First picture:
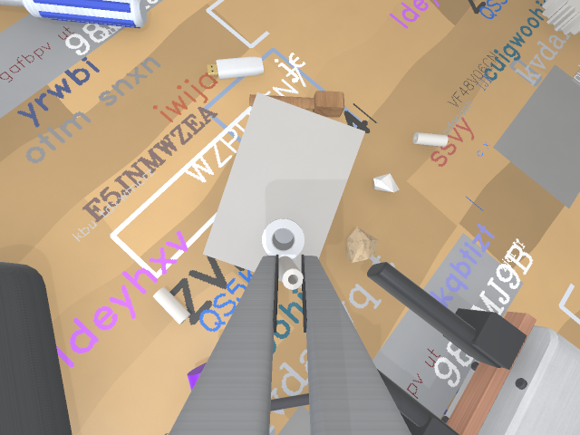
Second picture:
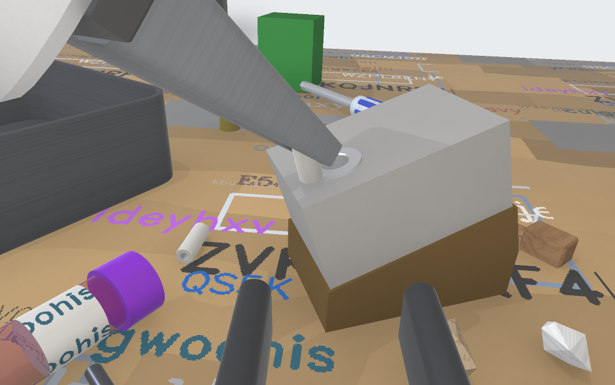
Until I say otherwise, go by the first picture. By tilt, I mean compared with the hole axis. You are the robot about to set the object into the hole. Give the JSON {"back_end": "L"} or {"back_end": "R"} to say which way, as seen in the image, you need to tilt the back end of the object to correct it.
{"back_end": "L"}
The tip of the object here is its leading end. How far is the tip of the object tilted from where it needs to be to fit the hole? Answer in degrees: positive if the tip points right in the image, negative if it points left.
-9°
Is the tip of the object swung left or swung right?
It's swung left.
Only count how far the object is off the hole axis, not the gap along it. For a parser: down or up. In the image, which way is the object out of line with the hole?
down
